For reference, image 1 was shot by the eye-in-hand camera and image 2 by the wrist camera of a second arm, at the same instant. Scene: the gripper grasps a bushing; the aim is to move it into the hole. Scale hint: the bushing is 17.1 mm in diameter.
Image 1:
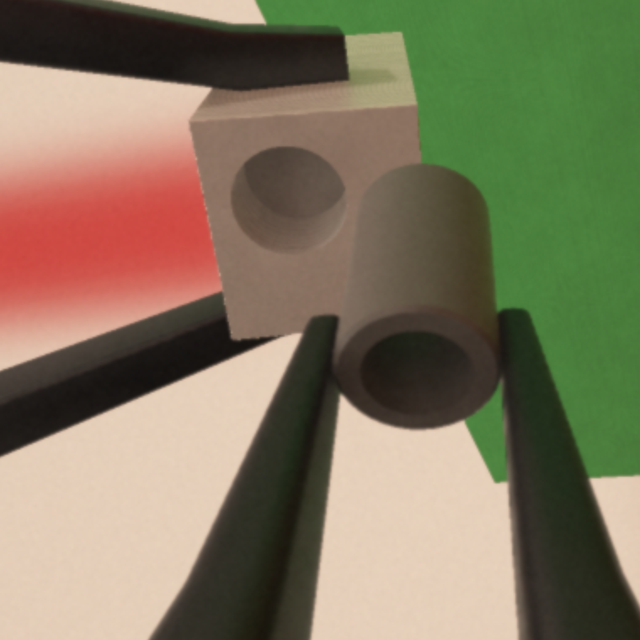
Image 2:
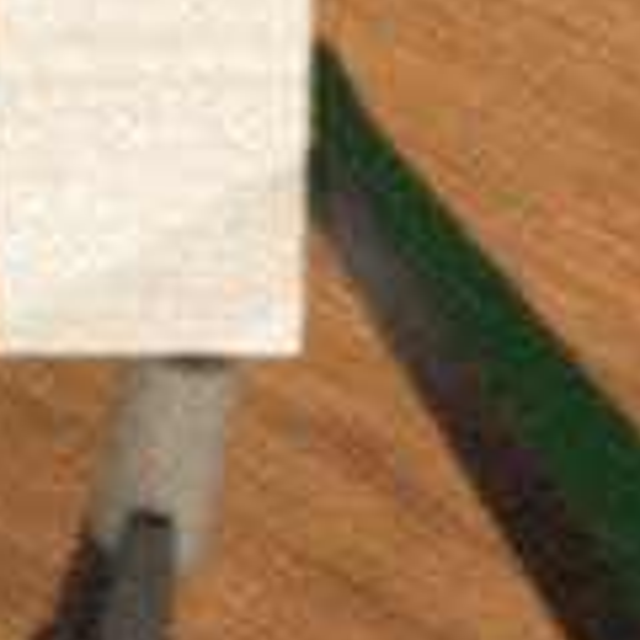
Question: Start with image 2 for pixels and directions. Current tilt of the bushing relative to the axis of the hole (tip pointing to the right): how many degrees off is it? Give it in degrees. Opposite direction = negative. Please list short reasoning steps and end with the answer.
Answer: Tip at x=182, y=339
20 mm back along its center line: x=157, y=473
If it were straight, that would be at x=180, y=465
The difference has a component of 22.8 px to the left
At about 6.97 px/mm, that's 22.8 / 6.97 = 3.3 mm
Its rear end leans asin(3.3 / 20) = 9° that way, so its tip points to the right
Final answer: 9
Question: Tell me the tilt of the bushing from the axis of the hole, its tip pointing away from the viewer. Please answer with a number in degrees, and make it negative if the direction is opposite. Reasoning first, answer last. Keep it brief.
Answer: Tip at x=182, y=339
20 mm back along its center line: x=157, y=473
If it were straight, that would be at x=180, y=465
The difference has a component of 11.6 px toward the viewer
At about 5.22 px/mm, that's 11.6 / 5.22 = 2.2 mm
Its rear end leans asin(2.2 / 20) = 6° that way, so its tip points away from the viewer
Final answer: 6
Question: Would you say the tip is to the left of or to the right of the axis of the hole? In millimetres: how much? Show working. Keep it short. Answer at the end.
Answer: Tip at x=182, y=339, hole at x=173, y=286
Gap along the axis ≈ 21.2 mm
Pushed straight in, it lands at x=184, y=201
Its miss has a component of 9.5 px to the right
Scale that way ≈ 7.56 px/mm
Offset = 9.5 / 7.56 = 1.3 mm
Final answer: 1.3 mm right
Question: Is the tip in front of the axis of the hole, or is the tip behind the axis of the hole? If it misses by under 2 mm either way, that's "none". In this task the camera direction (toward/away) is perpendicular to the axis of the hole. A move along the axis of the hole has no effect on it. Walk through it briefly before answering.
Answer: Image 2: tip at x=182, y=339, hole at x=173, y=286
Image 1: tip at x=423, y=223, hole at x=289, y=202
Let g be the gap along the axis, d the offset away from image 2's camera, and s the offset to the right in image 2
s ≈ 1.3 mm
In image 2 it looks 6.8 mm out along the axis: 0.83 g - 0.55 d = 6.8
In image 1 it looks 16.9 mm across the axis (right is positive): 0.89 d - 0.45 s = 16.9
Solving: g = 21.2 mm, d = 19.6 mm
Final answer: Behind
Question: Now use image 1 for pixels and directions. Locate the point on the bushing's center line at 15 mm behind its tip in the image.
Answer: x=420, y=293
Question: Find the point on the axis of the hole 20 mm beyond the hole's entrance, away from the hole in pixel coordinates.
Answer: x=276, y=255
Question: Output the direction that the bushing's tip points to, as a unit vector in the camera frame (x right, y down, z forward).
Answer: [-0.01, -0.61, 0.79]
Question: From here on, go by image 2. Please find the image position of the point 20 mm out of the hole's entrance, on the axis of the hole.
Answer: x=171, y=430
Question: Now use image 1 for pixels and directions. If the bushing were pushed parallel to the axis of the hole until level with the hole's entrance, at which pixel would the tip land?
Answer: x=415, y=171
